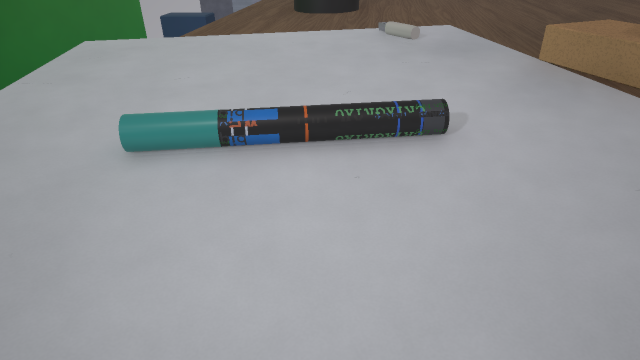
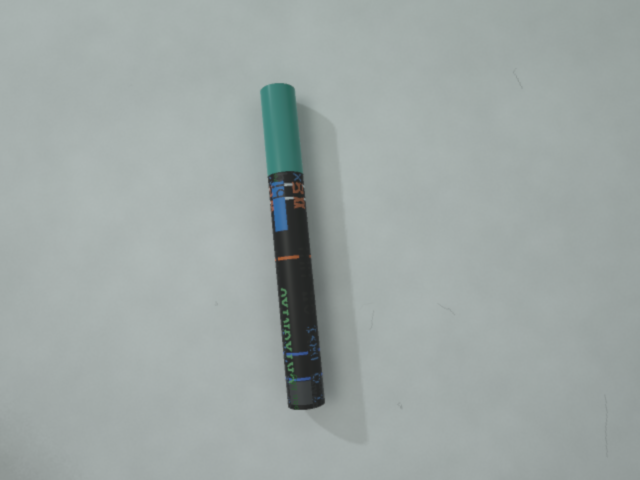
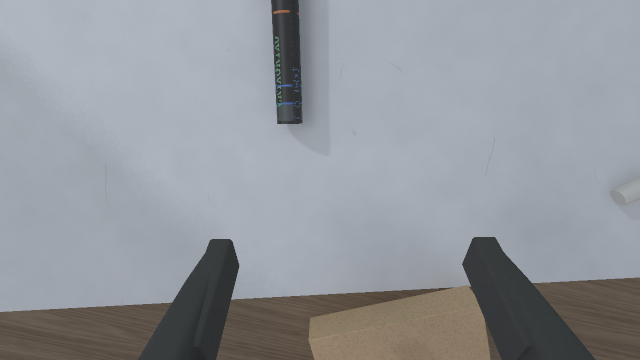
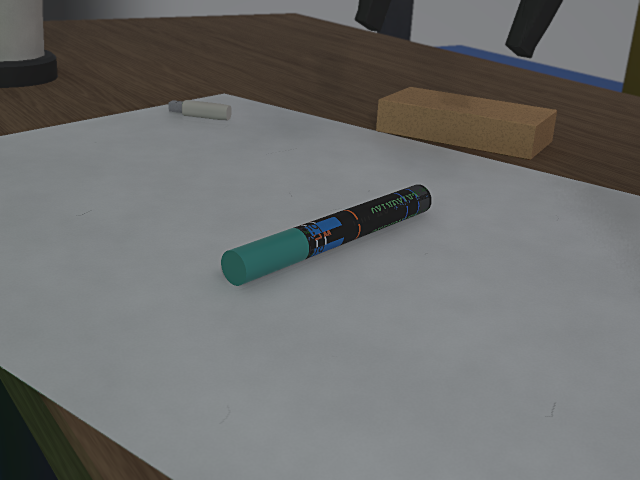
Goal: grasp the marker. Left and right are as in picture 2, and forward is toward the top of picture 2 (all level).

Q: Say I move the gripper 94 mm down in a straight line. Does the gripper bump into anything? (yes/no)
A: yes
